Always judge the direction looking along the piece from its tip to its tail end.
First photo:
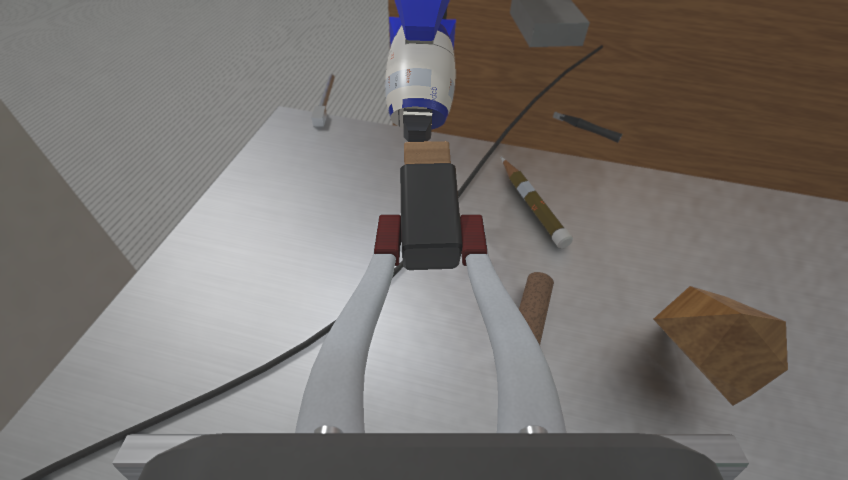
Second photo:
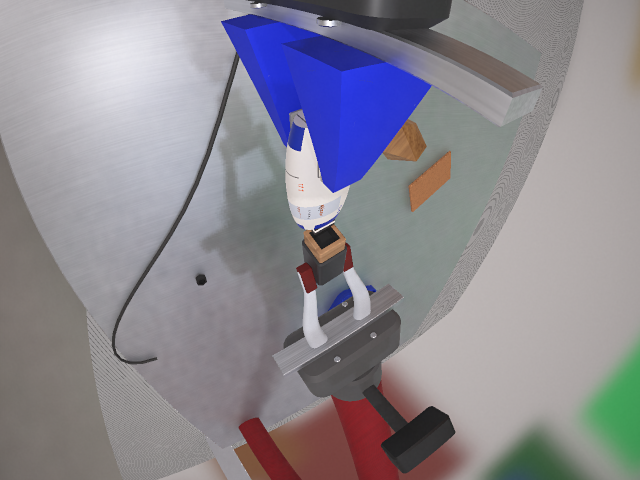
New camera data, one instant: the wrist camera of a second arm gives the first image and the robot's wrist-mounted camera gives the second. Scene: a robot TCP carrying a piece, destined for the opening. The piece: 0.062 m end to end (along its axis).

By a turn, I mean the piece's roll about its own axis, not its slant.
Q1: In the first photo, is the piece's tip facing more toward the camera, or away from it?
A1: toward
